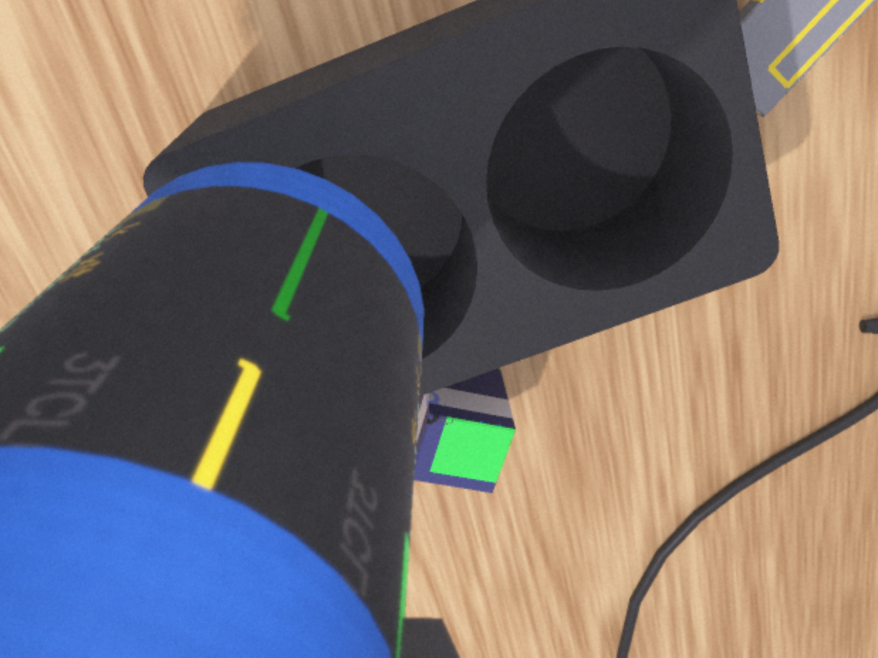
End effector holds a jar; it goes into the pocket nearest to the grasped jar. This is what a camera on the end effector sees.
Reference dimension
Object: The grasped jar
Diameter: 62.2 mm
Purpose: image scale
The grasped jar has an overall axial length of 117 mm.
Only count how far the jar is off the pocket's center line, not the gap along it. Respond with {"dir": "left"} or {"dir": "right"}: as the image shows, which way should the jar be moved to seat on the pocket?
{"dir": "right"}
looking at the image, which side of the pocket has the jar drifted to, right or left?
left
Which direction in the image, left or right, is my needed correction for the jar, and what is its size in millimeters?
Right, 17.9 mm
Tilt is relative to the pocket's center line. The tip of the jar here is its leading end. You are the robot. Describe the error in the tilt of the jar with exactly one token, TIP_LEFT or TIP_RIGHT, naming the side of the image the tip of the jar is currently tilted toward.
TIP_RIGHT
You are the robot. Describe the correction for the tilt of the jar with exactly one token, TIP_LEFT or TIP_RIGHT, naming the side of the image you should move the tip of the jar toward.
TIP_LEFT
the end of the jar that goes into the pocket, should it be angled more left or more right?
left
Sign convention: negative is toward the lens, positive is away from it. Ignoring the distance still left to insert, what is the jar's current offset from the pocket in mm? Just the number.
-8.3
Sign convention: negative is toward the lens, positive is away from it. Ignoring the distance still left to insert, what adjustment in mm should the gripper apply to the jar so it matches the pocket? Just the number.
8.3
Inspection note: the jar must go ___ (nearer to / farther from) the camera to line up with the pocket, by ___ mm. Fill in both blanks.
Farther from, 8.3 mm
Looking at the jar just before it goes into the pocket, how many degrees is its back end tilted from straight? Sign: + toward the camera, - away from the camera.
-2°
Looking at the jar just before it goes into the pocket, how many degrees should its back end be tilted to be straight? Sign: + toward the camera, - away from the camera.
+2°
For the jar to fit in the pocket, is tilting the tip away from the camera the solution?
Yes
